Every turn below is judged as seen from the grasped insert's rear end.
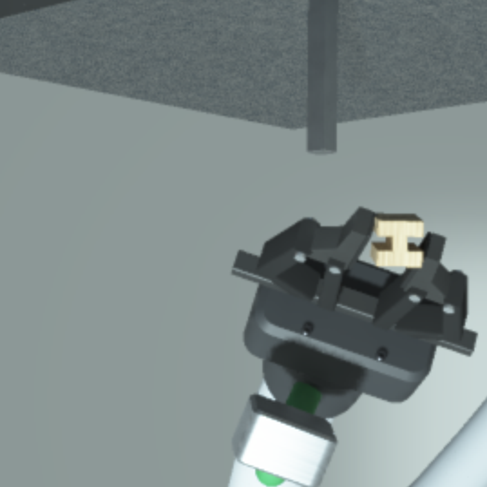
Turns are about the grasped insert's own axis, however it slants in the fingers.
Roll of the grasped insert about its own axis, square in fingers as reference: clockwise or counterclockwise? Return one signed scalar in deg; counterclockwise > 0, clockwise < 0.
-18
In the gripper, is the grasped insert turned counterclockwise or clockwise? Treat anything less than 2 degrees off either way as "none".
Clockwise
